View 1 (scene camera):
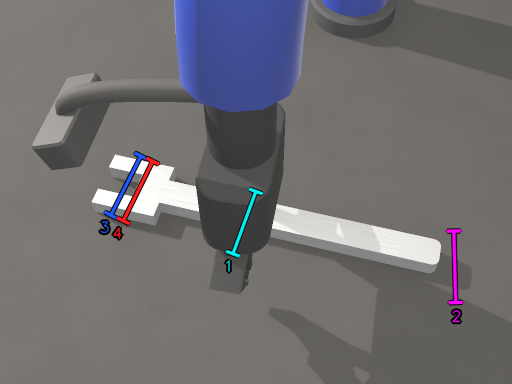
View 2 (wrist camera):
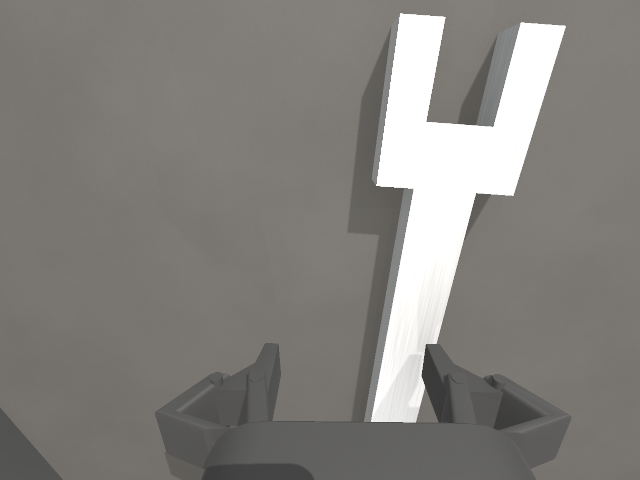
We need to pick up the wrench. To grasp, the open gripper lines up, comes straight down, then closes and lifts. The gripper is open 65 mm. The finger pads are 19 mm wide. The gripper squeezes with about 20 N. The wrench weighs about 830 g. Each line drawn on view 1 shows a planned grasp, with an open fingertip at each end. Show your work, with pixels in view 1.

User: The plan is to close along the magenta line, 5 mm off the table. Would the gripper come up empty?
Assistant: Open fingertips: (455, 302) and (453, 231)
Way in: clear.
Between the pads: nothing. They close 3 mm to the side of it.
Answer: Yes
